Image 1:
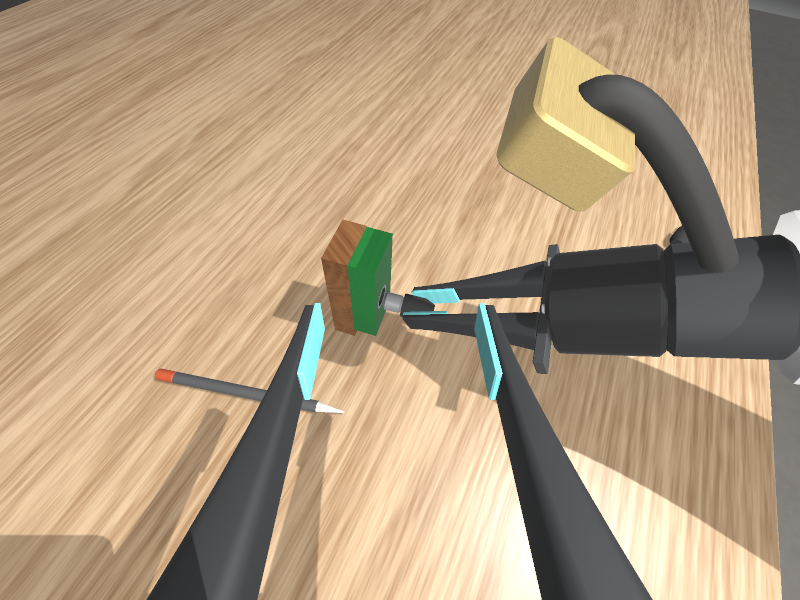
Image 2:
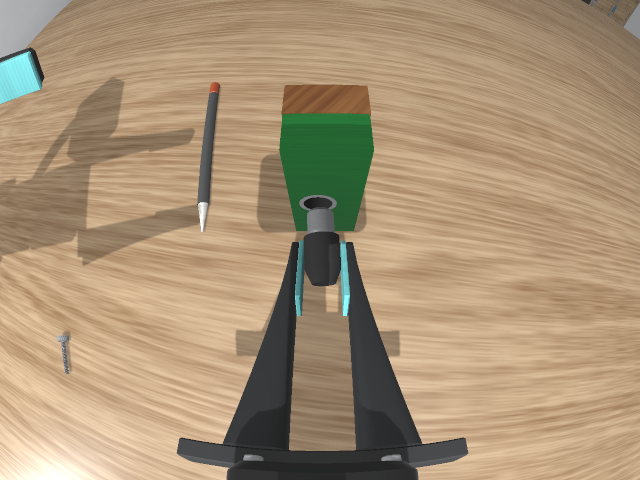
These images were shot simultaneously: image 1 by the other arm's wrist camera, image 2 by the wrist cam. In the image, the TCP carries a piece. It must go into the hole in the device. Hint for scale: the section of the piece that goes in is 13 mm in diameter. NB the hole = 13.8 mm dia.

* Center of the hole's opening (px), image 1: [381, 296]
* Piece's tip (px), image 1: [384, 300]
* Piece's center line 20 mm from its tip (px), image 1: [411, 306]
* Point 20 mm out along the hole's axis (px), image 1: [409, 304]
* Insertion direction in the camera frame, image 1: [-0.95, -0.28, 0.13]
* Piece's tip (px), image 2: [320, 210]
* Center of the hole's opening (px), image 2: [318, 203]
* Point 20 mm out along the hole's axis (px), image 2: [317, 243]
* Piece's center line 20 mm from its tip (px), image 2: [322, 249]
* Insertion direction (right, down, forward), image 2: [0.00, -0.94, 0.33]
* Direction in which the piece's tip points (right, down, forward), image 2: [-0.05, -0.95, 0.31]
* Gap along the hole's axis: 1.3 mm
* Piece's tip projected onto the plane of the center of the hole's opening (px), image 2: [320, 208]
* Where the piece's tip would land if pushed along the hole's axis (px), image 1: [382, 299]
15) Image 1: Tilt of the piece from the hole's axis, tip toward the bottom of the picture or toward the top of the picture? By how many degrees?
Down, 2°
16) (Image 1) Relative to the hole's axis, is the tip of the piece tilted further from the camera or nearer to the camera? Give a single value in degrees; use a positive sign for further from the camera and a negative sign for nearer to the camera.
-2
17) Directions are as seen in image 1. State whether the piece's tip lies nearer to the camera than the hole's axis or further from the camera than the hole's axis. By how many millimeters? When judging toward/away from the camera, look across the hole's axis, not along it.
Further, 4.8 mm
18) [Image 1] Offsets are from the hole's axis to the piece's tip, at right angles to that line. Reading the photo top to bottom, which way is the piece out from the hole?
Toward the bottom
